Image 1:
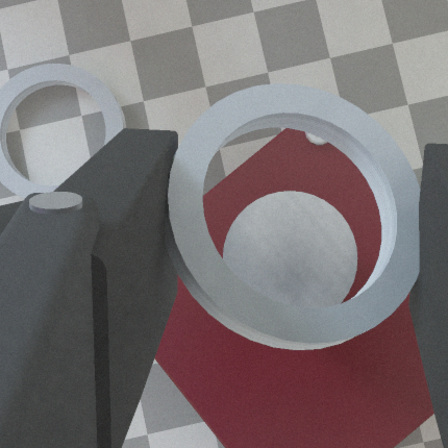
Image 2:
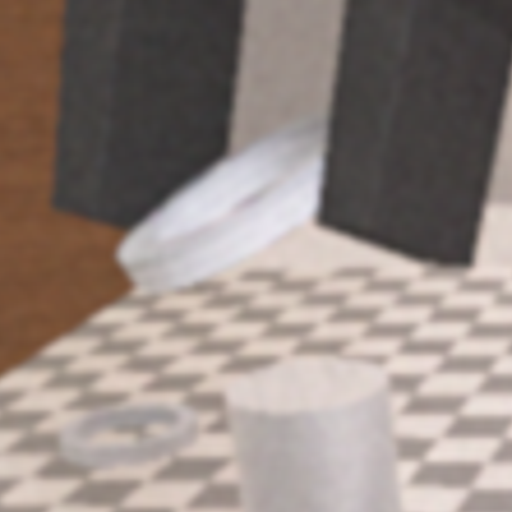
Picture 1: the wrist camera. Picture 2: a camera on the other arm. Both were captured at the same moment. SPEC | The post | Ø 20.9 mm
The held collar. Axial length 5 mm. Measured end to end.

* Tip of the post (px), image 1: (290,257)
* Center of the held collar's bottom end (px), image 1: (290,218)
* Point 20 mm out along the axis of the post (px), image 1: (289,253)
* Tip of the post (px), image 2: (306,384)
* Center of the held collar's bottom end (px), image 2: (261,213)
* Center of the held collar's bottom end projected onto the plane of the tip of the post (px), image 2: (286,395)
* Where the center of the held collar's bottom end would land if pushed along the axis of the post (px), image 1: (291,229)
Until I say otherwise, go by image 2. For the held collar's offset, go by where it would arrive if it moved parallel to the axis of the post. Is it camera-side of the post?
Yes.
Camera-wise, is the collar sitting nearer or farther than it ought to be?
nearer
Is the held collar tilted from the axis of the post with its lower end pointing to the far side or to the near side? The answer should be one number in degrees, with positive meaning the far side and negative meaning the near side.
0.7
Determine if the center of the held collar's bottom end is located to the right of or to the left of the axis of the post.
Left
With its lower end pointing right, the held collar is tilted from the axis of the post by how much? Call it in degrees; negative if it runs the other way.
24.7
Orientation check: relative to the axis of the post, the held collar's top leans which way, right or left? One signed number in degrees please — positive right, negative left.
-24.7
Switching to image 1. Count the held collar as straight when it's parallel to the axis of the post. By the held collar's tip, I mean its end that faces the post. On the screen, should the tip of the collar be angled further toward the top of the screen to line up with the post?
Yes
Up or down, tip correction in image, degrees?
Up 14.4°
